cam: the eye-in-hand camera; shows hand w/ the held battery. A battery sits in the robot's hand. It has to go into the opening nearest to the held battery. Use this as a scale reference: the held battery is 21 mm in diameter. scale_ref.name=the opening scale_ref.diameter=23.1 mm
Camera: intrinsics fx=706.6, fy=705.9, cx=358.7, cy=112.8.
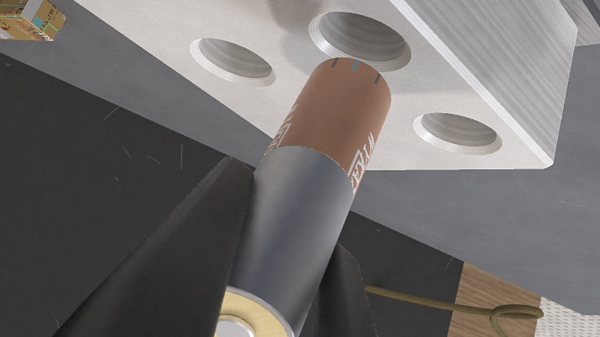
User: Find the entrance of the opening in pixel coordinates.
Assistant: (359, 43)
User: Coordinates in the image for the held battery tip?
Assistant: (349, 92)
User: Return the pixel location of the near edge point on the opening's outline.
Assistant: (366, 21)
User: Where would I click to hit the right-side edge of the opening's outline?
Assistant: (402, 57)
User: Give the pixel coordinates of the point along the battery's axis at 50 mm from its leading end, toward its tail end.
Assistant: (277, 241)
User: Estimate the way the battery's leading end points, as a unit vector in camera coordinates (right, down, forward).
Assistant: [0.27, -0.59, 0.76]
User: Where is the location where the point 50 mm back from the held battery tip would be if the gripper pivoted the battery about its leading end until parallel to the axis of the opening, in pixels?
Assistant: (284, 291)
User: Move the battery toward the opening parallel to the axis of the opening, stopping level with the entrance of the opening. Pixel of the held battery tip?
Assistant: (365, 44)
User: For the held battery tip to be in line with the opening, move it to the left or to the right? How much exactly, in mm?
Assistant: Left, 1.6 mm
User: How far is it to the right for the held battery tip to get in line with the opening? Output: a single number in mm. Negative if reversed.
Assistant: -1.6
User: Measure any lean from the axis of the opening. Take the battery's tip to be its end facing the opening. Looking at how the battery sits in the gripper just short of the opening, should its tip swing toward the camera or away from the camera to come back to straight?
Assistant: Its tip should swing 26° toward the camera.
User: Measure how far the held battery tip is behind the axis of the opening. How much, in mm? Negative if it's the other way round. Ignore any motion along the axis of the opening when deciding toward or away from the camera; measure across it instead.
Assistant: -0.6
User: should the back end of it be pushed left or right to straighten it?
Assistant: right
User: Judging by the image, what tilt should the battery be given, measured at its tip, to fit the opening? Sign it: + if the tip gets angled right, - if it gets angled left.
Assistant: -5°
